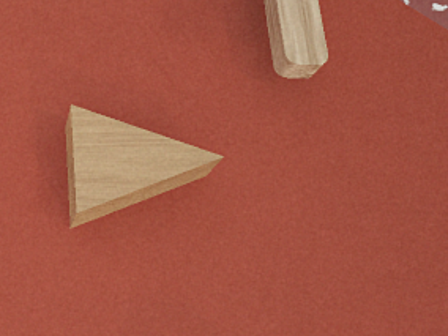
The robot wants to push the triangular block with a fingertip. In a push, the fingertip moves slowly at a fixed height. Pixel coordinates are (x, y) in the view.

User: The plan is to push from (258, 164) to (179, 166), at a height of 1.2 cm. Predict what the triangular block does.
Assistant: It slides along with almost no turn.
